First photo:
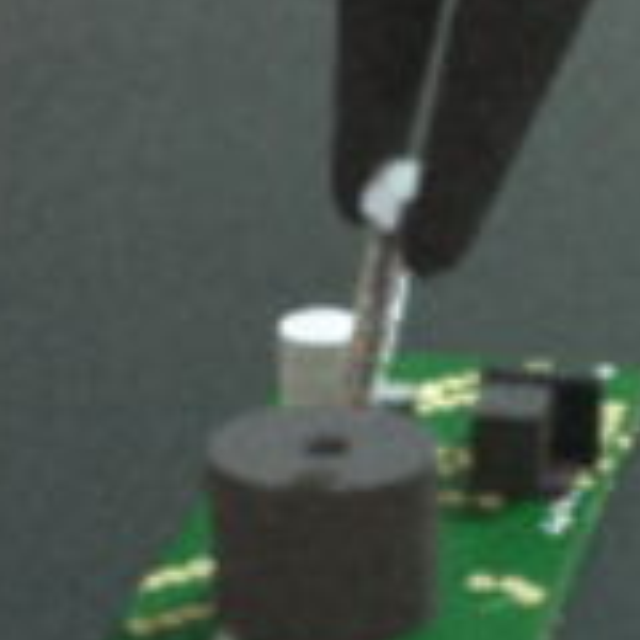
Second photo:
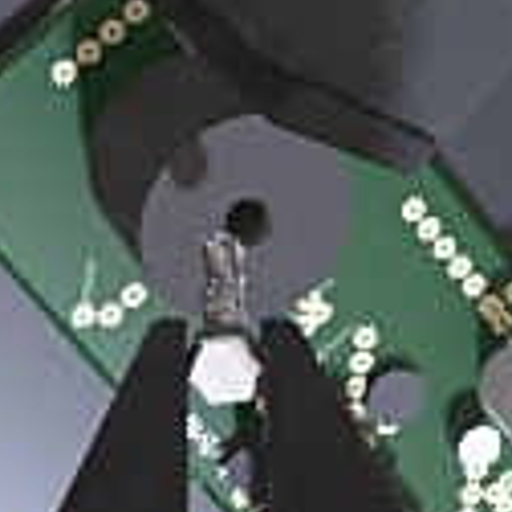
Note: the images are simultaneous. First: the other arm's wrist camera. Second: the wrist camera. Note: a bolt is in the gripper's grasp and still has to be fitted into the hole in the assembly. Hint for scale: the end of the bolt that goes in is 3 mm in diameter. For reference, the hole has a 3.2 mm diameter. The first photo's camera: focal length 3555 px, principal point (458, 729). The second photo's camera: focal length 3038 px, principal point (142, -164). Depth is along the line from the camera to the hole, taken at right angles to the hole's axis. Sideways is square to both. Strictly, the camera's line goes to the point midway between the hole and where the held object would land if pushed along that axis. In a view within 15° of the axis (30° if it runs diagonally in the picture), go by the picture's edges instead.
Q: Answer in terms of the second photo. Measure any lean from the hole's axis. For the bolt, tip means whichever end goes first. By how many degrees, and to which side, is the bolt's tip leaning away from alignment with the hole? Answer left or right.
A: 14 degrees, right
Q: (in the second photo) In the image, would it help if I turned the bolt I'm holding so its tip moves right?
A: No
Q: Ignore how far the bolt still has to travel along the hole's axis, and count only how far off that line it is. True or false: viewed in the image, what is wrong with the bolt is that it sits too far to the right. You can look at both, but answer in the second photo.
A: False
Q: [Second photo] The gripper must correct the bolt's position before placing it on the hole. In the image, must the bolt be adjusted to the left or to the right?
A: To the right
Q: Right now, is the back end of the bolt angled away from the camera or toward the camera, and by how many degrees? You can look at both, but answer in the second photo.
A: Toward the camera, 13 degrees
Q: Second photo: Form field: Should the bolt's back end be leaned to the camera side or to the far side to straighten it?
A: The back end should be leaned 13° to the far side.
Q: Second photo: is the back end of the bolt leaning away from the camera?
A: no
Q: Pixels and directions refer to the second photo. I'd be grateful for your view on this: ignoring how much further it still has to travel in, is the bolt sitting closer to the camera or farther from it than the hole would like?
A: closer
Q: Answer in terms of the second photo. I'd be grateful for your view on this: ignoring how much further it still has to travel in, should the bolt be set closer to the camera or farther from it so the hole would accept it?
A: farther
